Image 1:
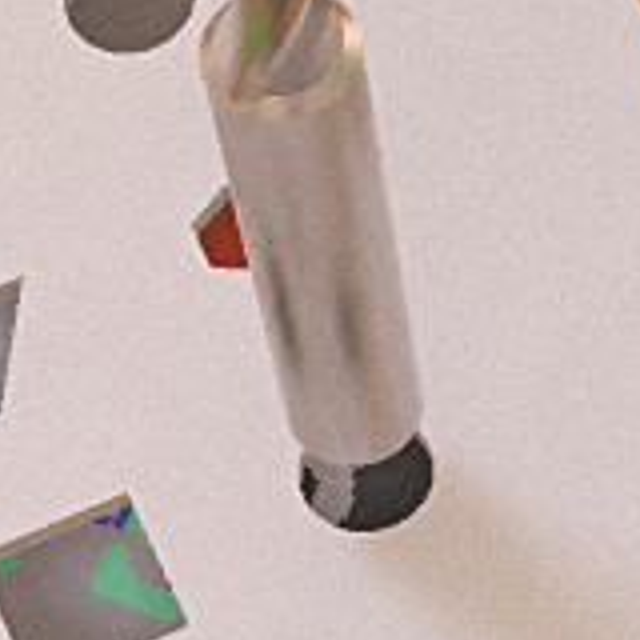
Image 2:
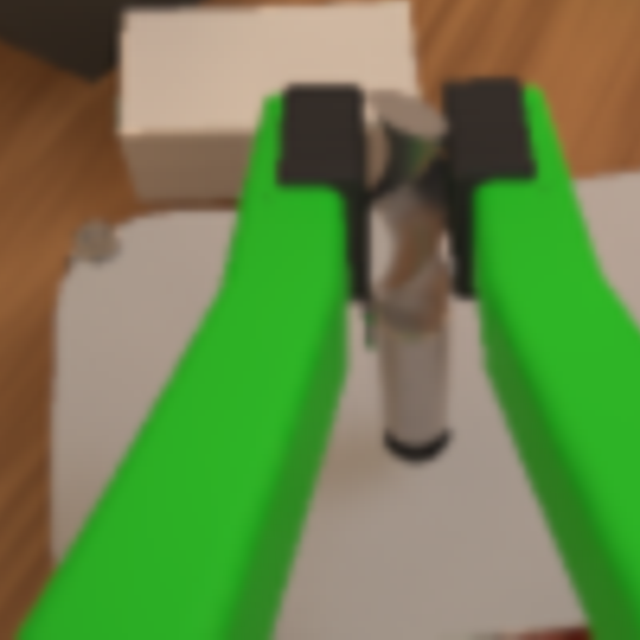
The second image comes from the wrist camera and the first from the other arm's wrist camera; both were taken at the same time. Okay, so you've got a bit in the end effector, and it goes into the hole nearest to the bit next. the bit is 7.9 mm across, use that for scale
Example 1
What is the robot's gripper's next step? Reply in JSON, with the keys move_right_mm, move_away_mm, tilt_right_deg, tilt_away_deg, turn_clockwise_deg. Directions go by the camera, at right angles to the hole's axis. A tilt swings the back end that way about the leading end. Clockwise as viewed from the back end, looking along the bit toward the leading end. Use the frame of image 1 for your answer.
{"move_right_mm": -0.1, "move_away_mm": 0.0, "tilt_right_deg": 0, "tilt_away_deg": 0, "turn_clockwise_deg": 0}
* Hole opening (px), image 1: (366, 471)
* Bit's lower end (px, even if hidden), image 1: (356, 412)
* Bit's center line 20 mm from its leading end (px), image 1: (313, 207)
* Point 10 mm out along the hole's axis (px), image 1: (347, 381)
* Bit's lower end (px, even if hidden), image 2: (415, 418)
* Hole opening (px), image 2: (416, 435)
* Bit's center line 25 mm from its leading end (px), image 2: (412, 340)
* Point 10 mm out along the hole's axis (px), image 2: (415, 407)
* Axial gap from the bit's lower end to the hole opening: 6.6 mm
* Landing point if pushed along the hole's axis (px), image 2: (416, 435)
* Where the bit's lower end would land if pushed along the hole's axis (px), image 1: (368, 470)
